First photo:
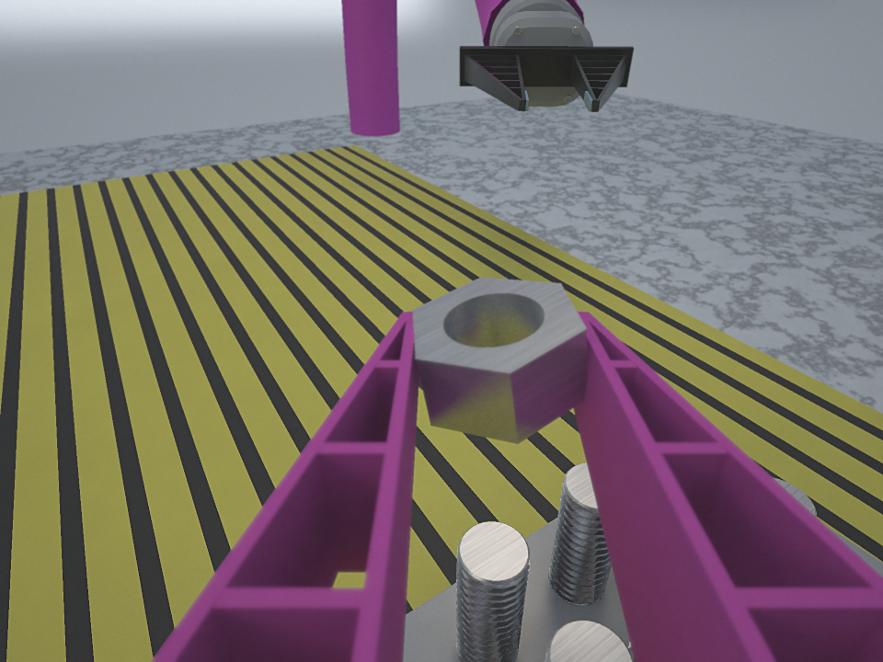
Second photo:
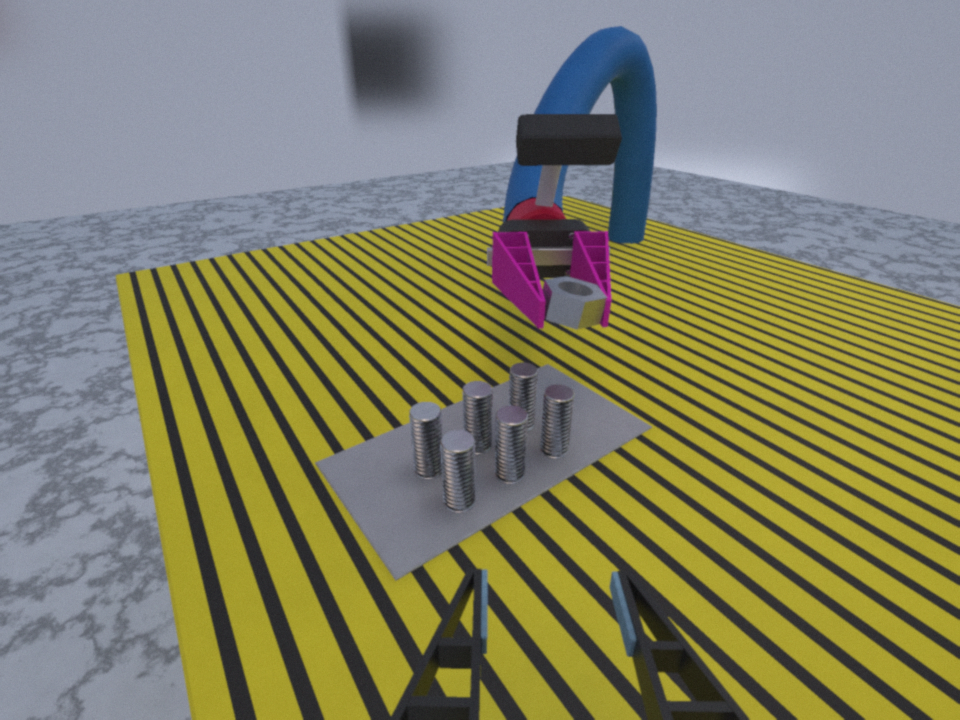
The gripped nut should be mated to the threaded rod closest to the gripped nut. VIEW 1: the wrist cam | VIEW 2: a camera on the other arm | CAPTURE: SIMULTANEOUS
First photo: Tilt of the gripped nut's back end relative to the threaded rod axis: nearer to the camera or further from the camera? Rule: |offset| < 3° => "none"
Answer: none

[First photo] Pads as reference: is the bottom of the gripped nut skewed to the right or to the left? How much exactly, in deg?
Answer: right, 9°

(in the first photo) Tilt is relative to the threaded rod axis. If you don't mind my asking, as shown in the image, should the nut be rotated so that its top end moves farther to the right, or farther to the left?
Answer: Its top end should move 9° farther to the right.

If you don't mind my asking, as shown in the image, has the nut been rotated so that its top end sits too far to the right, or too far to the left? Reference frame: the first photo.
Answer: Its top end sits 9° too far to the left.

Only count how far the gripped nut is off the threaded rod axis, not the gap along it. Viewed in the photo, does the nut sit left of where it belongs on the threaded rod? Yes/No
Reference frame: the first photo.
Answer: Yes

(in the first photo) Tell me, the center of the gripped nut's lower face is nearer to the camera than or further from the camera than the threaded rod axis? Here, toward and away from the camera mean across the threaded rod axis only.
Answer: further

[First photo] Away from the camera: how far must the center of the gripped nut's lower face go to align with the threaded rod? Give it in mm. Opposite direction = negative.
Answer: -0.8

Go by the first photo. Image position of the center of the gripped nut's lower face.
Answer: (501, 385)

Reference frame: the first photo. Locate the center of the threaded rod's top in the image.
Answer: (493, 549)

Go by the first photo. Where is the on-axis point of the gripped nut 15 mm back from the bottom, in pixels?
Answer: (494, 326)

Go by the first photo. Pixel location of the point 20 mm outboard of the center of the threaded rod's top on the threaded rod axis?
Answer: (497, 498)

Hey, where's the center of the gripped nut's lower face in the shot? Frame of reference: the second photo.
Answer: (568, 315)

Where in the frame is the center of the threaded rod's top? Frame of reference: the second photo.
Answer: (559, 392)

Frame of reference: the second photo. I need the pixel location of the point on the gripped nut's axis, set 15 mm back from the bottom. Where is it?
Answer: (574, 291)

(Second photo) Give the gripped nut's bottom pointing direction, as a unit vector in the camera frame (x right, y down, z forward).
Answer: [-0.15, 0.86, 0.49]

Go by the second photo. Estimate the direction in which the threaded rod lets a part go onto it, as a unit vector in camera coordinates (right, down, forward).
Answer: [0.00, 0.86, 0.51]

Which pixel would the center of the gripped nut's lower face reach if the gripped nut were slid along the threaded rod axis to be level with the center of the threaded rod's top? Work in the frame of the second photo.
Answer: (560, 392)

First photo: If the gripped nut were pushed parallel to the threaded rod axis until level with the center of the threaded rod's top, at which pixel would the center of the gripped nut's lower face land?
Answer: (491, 546)

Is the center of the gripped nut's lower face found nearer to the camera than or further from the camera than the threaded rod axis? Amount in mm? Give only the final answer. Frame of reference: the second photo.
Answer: nearer, 0.7 mm

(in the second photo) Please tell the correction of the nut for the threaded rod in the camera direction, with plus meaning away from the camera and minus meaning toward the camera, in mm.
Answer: +0.7 mm
